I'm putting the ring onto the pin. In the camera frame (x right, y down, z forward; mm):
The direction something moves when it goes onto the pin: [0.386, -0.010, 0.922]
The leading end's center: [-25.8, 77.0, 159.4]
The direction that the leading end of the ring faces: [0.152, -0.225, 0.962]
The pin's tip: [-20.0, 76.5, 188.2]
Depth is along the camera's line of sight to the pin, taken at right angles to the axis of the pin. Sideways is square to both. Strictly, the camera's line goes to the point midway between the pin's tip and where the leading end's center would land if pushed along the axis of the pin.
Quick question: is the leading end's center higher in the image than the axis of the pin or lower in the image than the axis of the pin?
Lower

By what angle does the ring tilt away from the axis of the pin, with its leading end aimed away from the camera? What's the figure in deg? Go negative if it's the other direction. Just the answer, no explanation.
1.8

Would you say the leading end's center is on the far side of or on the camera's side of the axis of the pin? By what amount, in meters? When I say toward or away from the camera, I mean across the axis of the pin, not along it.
0.0042 m to the camera's side

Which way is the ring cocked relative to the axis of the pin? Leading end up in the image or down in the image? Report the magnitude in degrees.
18.3° up
